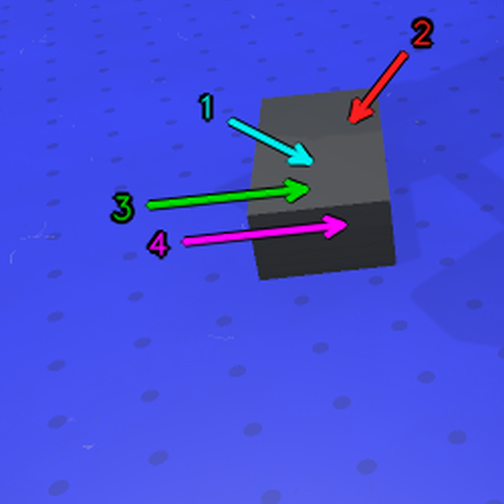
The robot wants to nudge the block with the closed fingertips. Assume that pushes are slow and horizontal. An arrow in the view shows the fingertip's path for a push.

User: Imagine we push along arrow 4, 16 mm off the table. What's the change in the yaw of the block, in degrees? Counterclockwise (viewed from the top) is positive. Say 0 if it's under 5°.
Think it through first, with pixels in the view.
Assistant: The push goes from (185, 241) to (342, 224).
In the view, it goes mostly right.
The center of mass is at (323, 174). Projected to the push's height, it's at (322, 164).
The push's line passes below the center of mass.
Pushing right, below the center of mass, turns it counterclockwise.
Answer: 31
